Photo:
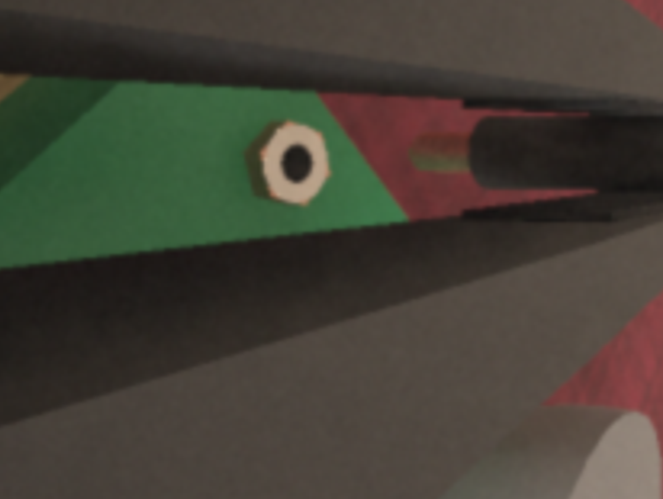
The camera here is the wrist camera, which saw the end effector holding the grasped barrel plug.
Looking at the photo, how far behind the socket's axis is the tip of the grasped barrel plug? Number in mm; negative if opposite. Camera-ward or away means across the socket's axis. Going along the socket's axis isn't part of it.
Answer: -1.5
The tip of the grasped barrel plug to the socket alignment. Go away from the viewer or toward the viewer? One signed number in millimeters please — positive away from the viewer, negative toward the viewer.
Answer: 1.5
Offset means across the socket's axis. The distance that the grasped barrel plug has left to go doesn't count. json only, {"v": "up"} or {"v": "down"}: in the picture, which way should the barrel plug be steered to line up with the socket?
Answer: {"v": "down"}
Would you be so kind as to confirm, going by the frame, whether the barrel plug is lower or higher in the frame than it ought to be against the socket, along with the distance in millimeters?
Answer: Higher, 1.9 mm
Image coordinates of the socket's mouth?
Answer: (297, 163)
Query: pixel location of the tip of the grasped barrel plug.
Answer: (418, 151)
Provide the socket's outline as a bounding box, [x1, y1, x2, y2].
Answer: [280, 143, 312, 183]
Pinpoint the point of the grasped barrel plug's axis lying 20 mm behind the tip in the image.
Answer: (550, 152)
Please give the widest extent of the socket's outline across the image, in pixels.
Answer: 40 px
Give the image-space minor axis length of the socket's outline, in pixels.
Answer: 32 px
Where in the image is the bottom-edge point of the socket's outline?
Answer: (296, 183)
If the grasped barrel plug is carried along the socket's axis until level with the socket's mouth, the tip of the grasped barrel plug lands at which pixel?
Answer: (288, 150)
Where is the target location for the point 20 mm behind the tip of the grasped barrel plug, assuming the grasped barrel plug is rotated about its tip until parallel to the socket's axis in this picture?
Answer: (550, 152)
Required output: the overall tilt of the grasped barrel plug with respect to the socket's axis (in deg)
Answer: 0.0°
